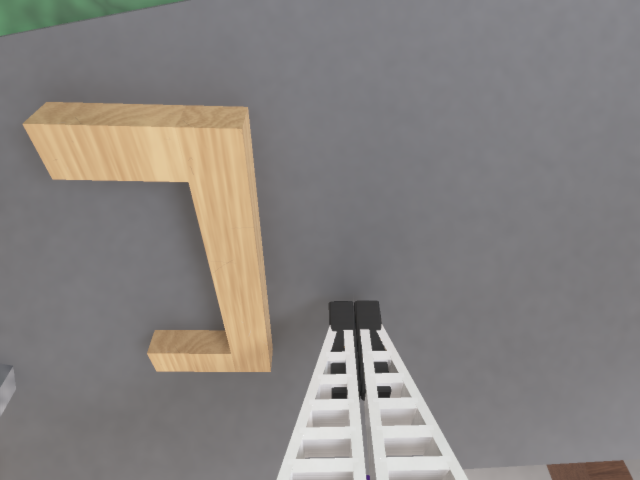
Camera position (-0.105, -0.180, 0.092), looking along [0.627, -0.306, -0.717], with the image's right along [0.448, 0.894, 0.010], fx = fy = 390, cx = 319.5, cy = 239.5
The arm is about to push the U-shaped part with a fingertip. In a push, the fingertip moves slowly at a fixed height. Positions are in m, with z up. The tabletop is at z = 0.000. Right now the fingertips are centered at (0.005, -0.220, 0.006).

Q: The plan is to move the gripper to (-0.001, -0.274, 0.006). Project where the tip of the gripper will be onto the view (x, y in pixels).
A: (222, 334)

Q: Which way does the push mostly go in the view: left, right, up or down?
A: left

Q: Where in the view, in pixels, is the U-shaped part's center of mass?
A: (213, 275)

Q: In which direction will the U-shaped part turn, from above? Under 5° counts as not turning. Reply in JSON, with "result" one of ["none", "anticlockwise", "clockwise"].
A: {"result": "clockwise"}
